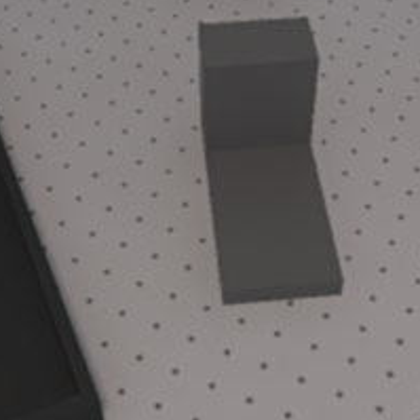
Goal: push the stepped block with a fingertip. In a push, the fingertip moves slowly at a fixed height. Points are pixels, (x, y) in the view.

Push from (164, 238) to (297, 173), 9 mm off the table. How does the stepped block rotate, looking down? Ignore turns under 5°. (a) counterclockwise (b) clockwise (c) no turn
a
